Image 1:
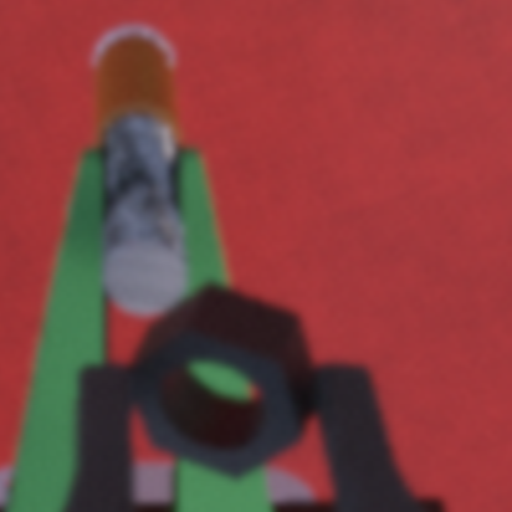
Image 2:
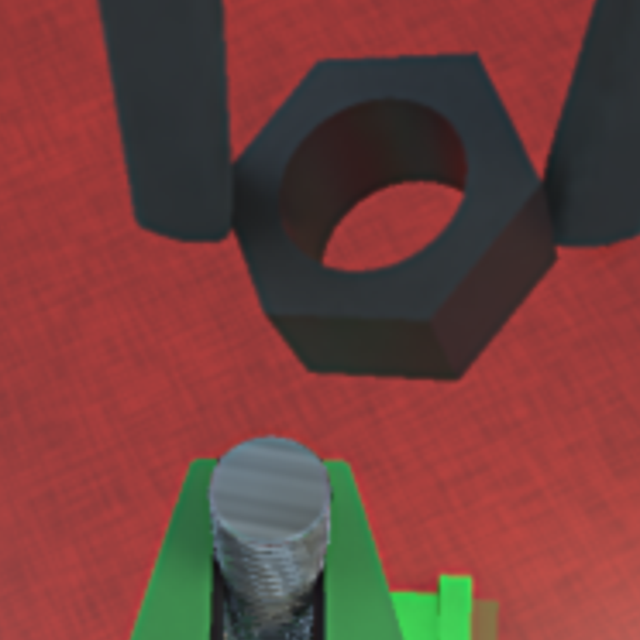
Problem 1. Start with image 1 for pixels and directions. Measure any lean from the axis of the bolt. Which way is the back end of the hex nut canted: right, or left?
It's canted left.
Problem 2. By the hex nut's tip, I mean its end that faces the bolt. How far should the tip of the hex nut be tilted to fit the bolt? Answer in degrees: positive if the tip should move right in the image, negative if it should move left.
-20°
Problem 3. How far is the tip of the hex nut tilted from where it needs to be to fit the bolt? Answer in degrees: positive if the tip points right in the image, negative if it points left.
+20°
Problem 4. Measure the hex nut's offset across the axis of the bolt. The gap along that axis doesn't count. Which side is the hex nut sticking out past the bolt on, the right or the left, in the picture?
right
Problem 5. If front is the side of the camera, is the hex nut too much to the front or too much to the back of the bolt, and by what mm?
Too much to the front, 3.0 mm.
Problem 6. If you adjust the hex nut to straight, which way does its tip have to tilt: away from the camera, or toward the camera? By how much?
Away from the camera, 6 degrees
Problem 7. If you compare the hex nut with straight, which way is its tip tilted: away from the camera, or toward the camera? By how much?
Toward the camera, 6 degrees
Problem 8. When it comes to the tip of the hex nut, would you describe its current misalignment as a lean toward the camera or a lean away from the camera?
Toward
